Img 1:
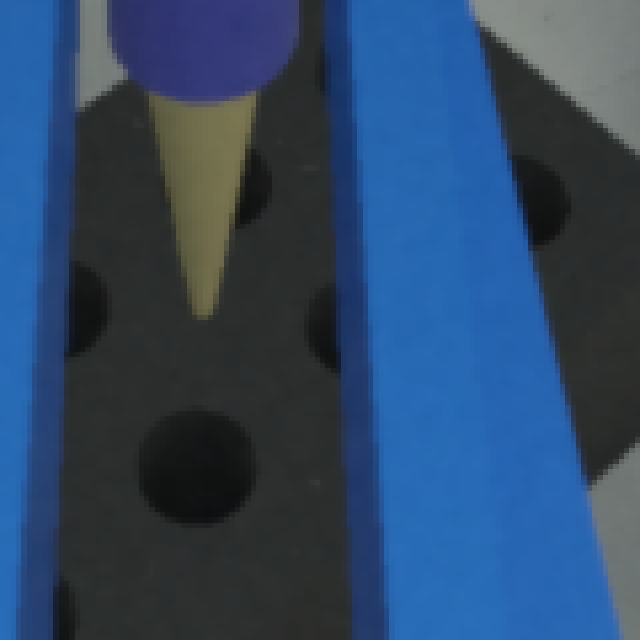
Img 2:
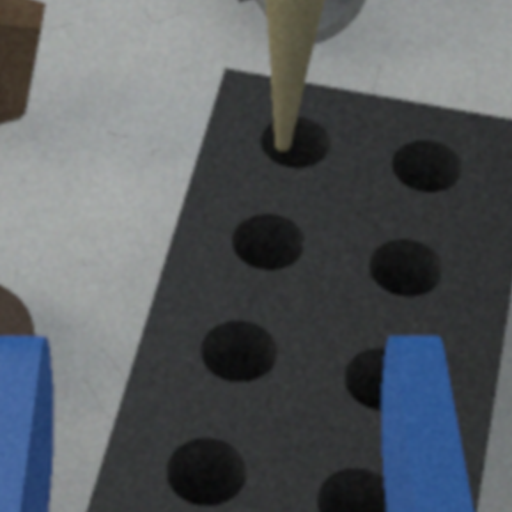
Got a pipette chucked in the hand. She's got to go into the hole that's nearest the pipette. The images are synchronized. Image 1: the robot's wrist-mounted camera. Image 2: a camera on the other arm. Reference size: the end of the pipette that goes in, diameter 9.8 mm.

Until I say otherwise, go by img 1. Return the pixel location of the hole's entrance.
(196, 466)
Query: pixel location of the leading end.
(202, 307)
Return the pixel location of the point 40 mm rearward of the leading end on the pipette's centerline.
(202, 19)
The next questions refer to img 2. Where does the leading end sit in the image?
(282, 145)
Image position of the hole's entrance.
(268, 241)
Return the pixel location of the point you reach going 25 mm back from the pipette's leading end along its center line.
(293, 13)
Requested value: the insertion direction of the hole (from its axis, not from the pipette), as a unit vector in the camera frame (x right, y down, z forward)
[-0.03, 0.58, 0.81]
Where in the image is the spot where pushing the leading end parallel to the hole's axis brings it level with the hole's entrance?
(274, 252)
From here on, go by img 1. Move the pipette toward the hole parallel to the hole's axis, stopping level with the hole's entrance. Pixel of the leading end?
(202, 443)
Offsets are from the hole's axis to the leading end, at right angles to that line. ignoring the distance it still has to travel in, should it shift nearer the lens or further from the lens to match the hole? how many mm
nearer the lens, 2.2 mm
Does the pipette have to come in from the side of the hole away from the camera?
Yes
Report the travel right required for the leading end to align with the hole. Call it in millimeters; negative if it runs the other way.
-0.6
